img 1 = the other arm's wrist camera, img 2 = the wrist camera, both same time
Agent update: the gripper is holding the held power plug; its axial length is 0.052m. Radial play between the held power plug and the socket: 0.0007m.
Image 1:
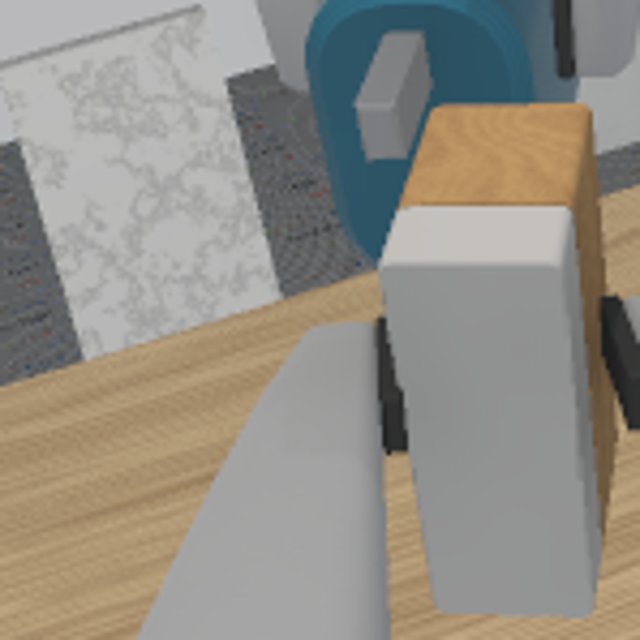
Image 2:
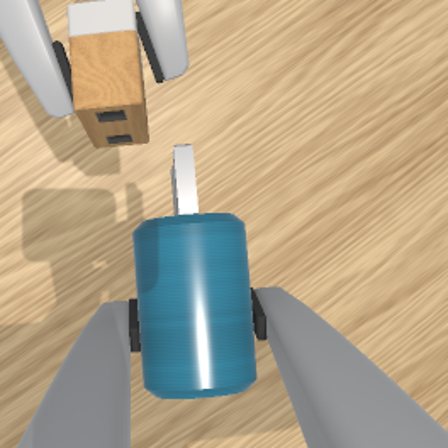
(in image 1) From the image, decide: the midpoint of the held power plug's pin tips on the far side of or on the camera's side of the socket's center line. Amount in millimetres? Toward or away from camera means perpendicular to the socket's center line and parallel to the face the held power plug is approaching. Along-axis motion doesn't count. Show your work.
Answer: Image 1: tip at (398, 230), socket at (530, 283)
Image 2: tip at (180, 157), socket at (115, 128)
Let g be the gap along the axis, d the offset away from image 1's camera, and s the offset to the right in image 1
s ≈ -13.5 mm
In image 1 it looks 2.5 mm out along the axis: 0.6 g - 0.8 d - 0.06 s = 2.5
In image 2 it looks 7.7 mm out along the axis: 0.97 g + 0.23 d + 0.09 s = 7.7
Solving: g = 8.2 mm, d = 4.1 mm
Final answer: 4.1 mm to the far side
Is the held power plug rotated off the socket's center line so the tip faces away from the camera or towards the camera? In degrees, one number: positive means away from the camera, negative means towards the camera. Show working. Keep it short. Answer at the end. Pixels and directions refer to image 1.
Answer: Tip at (398, 230)
30 mm back along its center line: (449, 80)
If it were straight, that would be at (447, 81)
The difference has a component of 1.5 px towards the camera
At about 7.65 px/mm, that's 1.5 / 7.65 = 0.2 mm
Its rear end leans asin(0.2 / 30) = 0° that way
Final answer: 0
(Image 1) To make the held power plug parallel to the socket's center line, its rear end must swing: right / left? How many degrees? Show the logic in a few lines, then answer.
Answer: Tip at (398, 230)
30 mm back along its center line: (449, 80)
If it were straight, that would be at (447, 81)
The difference has a component of 1.6 px right
At about 8.89 px/mm, that's 1.6 / 8.89 = 0.2 mm
Its rear end leans asin(0.2 / 30) = 0° that way
Final answer: 0 deg
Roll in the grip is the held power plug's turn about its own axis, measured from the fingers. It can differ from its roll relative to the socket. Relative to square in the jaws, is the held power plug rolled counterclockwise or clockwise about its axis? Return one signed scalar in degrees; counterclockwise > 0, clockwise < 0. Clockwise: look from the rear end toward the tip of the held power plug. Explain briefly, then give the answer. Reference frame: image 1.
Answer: Across its tip, its midline runs from (378, 230) to (417, 229)
Square in the fingers, that would run from (378, 230) to (417, 229)
So it's rolled about 0°
Final answer: 0
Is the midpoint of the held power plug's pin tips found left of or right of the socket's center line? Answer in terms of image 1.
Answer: left
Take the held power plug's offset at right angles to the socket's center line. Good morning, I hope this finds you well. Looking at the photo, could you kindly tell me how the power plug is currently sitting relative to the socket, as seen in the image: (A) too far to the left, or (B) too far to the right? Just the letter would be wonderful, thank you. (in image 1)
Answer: A
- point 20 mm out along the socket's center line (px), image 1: (554, 169)
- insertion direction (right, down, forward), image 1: [-0.23, 0.52, -0.82]
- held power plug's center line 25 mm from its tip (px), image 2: (189, 267)
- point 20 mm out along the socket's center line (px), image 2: (123, 214)
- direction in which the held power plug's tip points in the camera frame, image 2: [-0.07, -0.99, 0.10]
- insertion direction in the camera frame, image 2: [-0.08, -0.99, 0.10]
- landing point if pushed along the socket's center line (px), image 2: (176, 122)
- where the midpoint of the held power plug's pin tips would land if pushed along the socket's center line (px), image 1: (381, 279)
